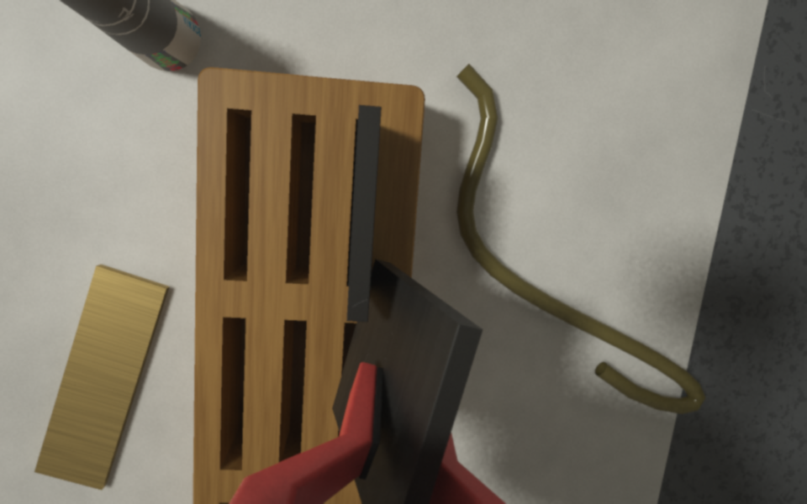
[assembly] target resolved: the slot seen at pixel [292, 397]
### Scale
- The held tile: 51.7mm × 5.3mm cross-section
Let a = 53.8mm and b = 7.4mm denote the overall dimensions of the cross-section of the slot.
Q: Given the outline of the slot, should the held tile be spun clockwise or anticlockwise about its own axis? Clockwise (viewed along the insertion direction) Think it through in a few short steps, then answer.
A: Across its leading end, its midline runs from (339, 409) to (382, 260)
Matched to the slot, that would run from (356, 410) to (365, 258)
So it's rolled about 13° clockwise
=> Anticlockwise
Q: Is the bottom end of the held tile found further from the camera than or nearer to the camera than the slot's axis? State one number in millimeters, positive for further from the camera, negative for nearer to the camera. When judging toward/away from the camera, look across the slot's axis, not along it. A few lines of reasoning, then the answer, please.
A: Leading end at (360, 335), slot at (292, 397)
Gap along the axis ≈ 3.2 mm
Pushed straight in, it lands at (360, 332)
Its miss has a component of 73.6 px nearer to the camera
Scale that way ≈ 2.85 px/mm
Offset = 73.6 / 2.85 = 25.8 mm
=> -25.8
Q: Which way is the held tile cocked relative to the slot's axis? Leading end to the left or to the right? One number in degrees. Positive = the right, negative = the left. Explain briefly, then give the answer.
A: Leading end at (360, 335)
50 mm back along its center line: (401, 402)
If it were straight, that would be at (361, 403)
The difference has a component of 39.7 px to the right
At about 4.25 px/mm, that's 39.7 / 4.25 = 9.3 mm
Its back end leans asin(9.3 / 50) = 11° that way, so its leading end points to the left
=> -11
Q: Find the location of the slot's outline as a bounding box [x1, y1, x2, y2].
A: [278, 319, 307, 471]
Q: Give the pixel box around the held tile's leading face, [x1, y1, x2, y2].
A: [331, 258, 390, 410]
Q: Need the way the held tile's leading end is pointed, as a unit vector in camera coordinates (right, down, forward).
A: [-0.27, -0.16, 0.95]
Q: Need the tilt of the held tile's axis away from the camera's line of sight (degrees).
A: 21°
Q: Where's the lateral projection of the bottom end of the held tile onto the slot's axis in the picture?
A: (291, 401)
